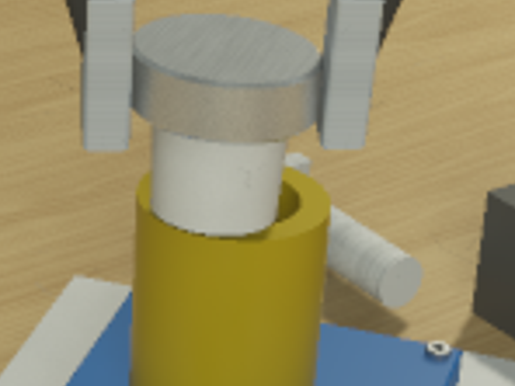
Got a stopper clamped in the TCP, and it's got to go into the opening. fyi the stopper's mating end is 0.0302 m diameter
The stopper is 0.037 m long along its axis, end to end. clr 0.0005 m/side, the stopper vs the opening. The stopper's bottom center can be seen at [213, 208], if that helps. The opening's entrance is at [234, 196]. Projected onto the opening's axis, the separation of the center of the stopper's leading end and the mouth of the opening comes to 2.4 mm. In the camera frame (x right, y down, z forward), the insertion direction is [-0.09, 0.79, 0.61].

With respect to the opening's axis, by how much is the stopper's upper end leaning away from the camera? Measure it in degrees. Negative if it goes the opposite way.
2

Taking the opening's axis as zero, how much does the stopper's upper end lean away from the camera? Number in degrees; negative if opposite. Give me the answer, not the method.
2

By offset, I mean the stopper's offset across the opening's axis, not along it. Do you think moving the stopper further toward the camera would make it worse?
Yes
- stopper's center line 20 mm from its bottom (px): [220, 123]
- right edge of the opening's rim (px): [301, 202]
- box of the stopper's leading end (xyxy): [150, 182, 275, 235]
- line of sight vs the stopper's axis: 66°
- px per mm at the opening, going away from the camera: 1.9
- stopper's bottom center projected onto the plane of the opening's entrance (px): [212, 217]
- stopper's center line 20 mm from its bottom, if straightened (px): [218, 124]
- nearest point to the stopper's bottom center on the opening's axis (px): [234, 187]
